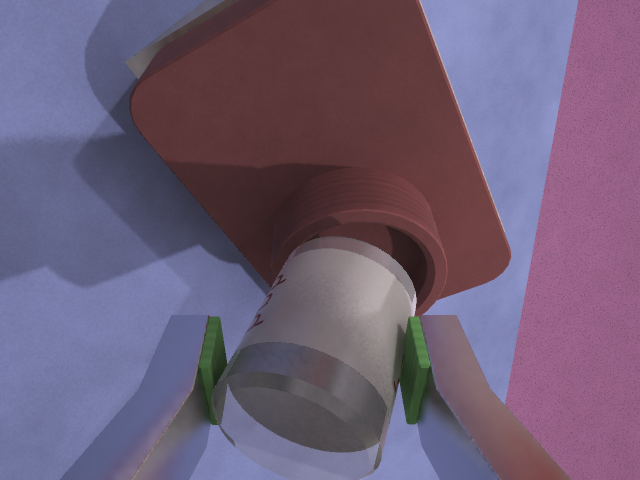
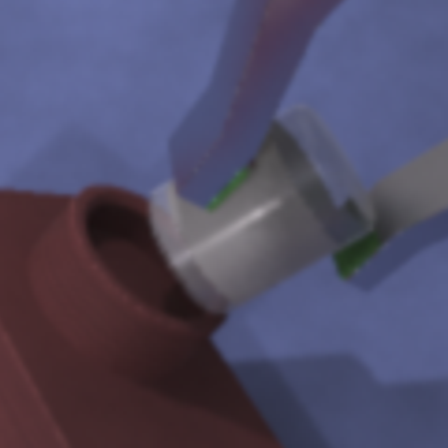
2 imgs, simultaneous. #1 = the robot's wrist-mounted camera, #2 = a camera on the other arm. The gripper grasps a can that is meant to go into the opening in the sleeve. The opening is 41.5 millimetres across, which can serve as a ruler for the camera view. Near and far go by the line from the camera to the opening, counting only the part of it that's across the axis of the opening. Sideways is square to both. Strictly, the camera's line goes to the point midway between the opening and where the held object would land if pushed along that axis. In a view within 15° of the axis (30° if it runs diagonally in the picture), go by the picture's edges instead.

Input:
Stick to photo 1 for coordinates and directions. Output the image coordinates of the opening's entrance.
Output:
(358, 281)

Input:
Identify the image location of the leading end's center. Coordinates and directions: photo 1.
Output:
(349, 287)

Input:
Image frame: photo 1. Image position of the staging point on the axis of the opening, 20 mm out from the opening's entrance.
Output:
(363, 334)

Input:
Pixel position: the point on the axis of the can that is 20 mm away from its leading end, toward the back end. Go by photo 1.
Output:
(328, 340)

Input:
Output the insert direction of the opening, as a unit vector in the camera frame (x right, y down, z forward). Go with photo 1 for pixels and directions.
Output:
[-0.01, -0.65, 0.76]

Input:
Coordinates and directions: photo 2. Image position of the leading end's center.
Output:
(185, 254)

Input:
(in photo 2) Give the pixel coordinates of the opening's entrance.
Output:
(153, 255)

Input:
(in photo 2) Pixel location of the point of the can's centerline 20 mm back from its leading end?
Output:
(249, 217)

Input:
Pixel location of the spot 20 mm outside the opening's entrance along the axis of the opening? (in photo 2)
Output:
(199, 205)

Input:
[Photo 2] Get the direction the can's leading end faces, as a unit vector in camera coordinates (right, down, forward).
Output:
[-0.82, 0.51, 0.25]

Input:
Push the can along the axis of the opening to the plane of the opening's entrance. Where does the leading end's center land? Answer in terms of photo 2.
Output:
(166, 274)

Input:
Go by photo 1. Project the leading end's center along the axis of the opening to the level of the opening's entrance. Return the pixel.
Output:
(347, 267)

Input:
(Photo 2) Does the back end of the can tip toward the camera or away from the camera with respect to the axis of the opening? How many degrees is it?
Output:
9° away

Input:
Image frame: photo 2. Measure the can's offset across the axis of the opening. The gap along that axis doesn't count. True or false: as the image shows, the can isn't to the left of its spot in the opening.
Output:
True

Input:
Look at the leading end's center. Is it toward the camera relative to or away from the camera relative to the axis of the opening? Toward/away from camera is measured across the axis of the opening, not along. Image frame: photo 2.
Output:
Toward

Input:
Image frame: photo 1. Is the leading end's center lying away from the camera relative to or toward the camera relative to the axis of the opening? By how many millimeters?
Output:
6.2 mm toward

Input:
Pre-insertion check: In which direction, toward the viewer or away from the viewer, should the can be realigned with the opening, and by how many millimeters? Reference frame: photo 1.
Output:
Away from the viewer, 6.2 mm

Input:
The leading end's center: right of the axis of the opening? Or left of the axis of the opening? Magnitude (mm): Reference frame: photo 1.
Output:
2.7 mm left

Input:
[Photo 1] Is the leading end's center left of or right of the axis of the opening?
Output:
Left
